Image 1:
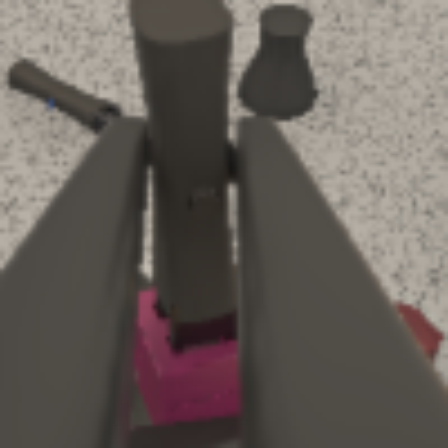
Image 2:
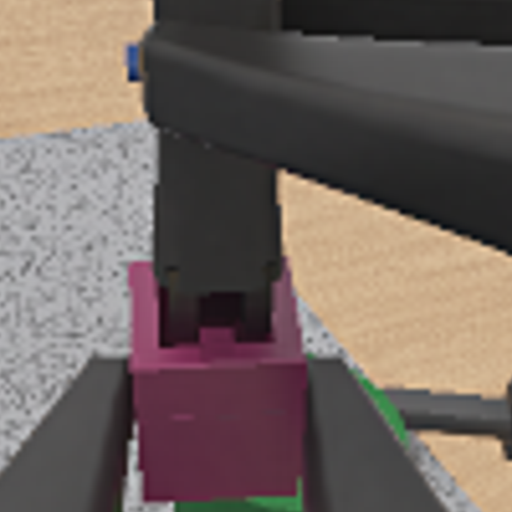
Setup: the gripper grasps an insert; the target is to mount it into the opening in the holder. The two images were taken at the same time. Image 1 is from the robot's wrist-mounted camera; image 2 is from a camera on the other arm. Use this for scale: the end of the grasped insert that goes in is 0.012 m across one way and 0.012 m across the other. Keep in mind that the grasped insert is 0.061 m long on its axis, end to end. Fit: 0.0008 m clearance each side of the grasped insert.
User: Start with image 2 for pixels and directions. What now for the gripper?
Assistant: It's lined up and straight, so slide it straight in.

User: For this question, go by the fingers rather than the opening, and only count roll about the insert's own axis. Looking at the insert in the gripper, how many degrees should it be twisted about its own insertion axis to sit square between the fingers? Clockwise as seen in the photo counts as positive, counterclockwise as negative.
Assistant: 19°
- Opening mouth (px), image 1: (199, 318)
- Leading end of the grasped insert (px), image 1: (198, 318)
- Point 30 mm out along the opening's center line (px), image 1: (192, 184)
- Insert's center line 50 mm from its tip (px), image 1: (183, 75)
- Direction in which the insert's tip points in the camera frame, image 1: [0.03, 0.78, 0.62]
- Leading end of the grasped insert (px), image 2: (217, 306)
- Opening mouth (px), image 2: (214, 307)
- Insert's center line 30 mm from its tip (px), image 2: (216, 85)
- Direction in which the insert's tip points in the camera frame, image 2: [-0.02, 0.71, 0.70]
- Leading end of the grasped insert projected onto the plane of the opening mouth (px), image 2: (217, 310)
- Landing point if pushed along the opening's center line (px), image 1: (198, 321)
